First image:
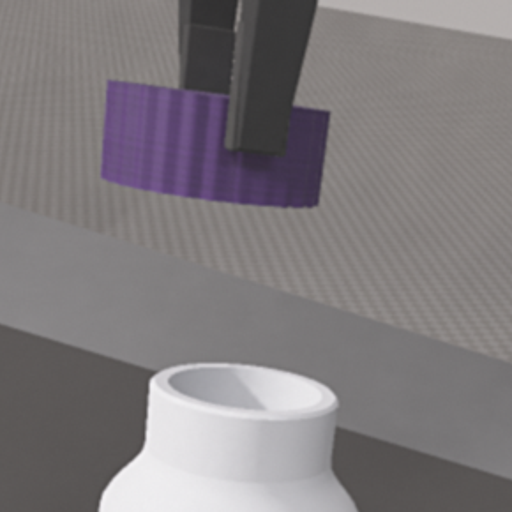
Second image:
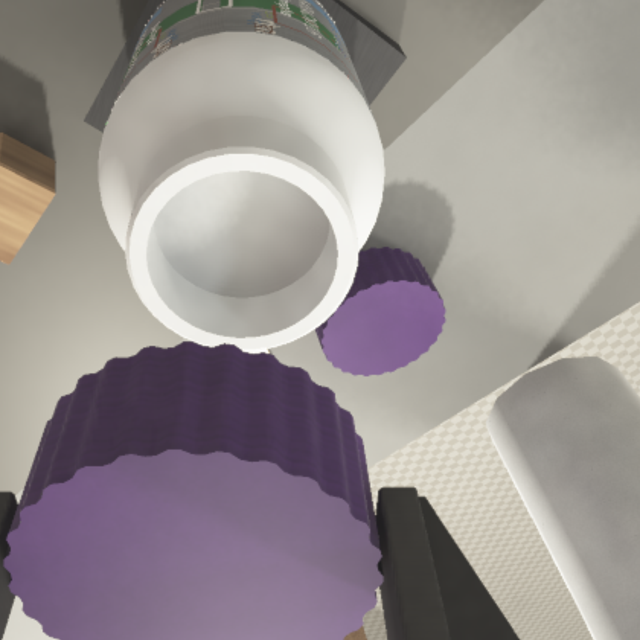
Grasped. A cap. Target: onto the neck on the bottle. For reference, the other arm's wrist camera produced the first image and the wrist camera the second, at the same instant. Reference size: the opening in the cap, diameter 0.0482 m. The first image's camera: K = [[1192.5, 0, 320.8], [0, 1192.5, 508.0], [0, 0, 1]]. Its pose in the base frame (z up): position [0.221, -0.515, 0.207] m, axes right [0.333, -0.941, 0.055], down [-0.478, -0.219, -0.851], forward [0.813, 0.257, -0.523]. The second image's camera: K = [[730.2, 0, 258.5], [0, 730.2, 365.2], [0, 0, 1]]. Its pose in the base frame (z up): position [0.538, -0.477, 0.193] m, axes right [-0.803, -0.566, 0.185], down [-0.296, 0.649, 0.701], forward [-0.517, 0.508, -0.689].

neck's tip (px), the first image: (245, 387)
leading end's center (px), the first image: (210, 190)
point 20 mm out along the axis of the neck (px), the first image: (253, 308)
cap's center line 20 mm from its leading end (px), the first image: (219, 102)
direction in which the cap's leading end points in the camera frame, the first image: [-0.13, 0.94, 0.32]
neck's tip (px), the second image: (242, 261)
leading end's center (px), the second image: (204, 471)
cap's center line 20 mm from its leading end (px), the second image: (195, 575)
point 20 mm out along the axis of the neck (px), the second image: (242, 318)
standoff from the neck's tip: 46.1 mm
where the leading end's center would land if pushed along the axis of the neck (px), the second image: (212, 309)
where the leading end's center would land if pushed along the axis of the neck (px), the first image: (194, 378)
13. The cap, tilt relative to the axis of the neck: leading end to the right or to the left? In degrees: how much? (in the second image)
right, 1°
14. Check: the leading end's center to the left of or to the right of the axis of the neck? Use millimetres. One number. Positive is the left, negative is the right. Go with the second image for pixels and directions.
5.8
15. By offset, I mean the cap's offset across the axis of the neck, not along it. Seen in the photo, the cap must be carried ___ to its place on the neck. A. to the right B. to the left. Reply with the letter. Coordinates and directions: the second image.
A
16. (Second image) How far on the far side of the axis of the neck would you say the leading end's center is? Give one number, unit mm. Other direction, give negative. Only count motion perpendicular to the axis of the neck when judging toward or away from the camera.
12.0
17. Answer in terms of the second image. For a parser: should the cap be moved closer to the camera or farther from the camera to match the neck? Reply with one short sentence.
It should be moved closer to the camera.
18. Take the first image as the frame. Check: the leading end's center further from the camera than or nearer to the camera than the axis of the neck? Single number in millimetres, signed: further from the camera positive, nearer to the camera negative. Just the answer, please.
3.7
